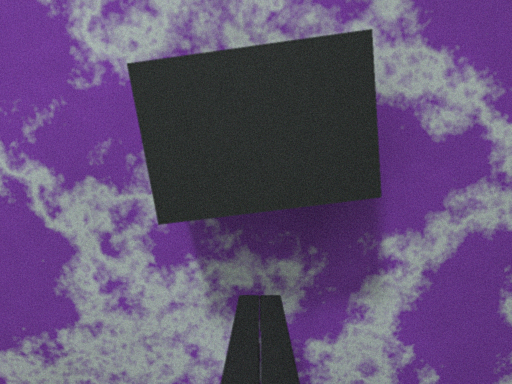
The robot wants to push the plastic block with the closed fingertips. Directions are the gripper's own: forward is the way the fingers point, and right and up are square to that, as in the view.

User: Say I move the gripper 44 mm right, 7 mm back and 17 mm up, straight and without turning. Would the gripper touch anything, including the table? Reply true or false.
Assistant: false

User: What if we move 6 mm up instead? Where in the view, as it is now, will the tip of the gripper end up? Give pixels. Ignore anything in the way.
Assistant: [259, 304]

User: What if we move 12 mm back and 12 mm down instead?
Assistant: [260, 371]
